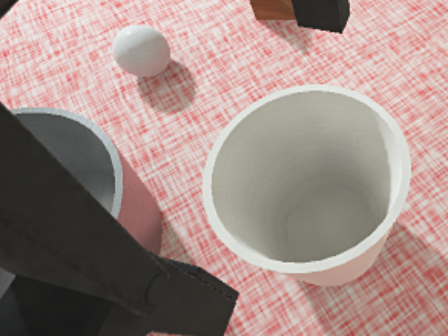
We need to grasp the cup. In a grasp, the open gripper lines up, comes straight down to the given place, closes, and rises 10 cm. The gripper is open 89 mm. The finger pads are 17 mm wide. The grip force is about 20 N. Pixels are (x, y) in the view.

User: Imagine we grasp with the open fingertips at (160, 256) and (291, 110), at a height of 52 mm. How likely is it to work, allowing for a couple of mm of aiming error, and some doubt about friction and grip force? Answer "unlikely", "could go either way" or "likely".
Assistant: unlikely
